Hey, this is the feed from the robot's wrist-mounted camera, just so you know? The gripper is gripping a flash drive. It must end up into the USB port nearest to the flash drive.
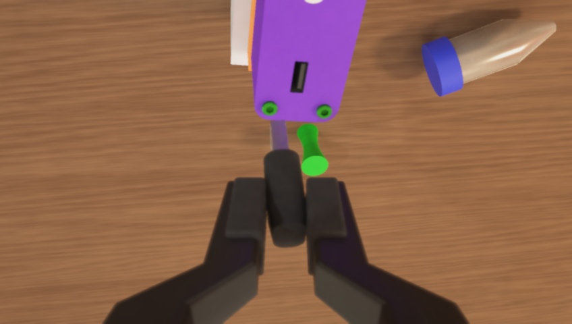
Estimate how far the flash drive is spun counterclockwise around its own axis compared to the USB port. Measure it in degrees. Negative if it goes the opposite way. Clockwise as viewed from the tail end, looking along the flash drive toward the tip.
8
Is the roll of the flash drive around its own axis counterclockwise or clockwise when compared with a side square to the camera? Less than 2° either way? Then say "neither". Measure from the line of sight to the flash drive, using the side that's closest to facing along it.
clockwise
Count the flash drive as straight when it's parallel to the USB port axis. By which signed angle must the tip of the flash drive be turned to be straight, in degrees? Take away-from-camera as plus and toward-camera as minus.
+9°
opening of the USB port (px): [299, 77]
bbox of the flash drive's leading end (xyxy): [269, 119, 285, 147]
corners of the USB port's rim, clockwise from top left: [294, 61], [308, 62], [303, 93], [289, 92]
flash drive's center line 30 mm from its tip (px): [287, 218]
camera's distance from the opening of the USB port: 15.3 cm
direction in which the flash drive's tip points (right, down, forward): [-0.10, -0.77, 0.64]
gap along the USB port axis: 27.3 mm
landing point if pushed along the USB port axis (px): [271, 85]
